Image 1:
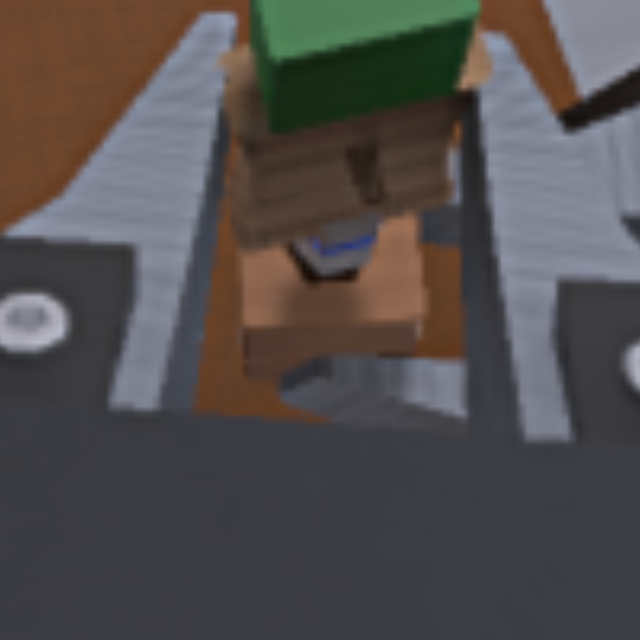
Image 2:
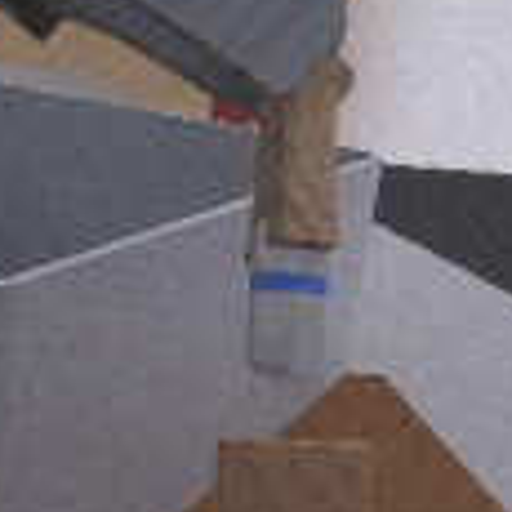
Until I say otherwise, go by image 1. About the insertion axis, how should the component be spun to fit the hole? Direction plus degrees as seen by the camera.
CW 11°
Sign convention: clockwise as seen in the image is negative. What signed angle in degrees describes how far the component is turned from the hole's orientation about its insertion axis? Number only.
11
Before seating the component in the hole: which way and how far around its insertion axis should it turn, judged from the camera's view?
clockwise 11°
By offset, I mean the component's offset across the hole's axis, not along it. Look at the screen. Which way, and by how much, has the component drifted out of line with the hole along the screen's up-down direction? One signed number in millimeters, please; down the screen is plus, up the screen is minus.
+1.4 mm
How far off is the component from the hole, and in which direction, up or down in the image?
1.4 mm down
